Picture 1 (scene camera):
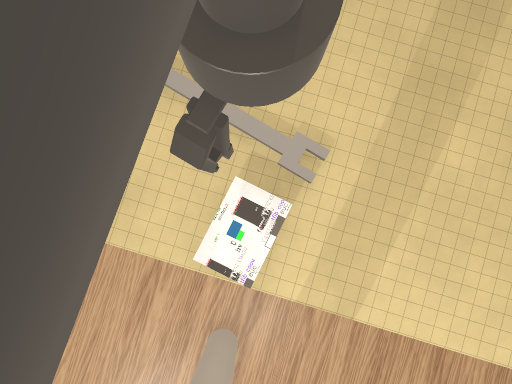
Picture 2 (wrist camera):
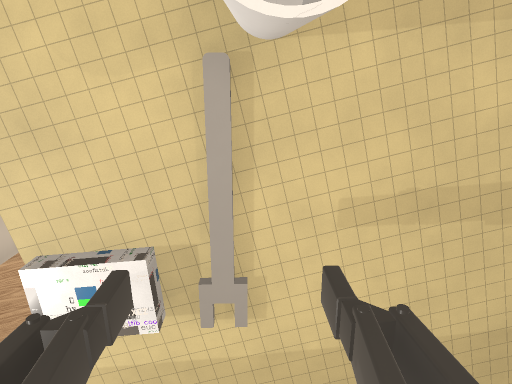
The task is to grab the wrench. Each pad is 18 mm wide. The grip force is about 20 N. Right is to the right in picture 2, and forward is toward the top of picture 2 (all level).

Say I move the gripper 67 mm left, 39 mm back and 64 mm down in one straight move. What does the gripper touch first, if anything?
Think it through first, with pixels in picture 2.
Path of the gripper's tip: (227, 286) to (136, 287)
Height above the table: 79 mm to 15 mm
After 93 mm, a finger hits the box at (68, 276).
Answer: The box
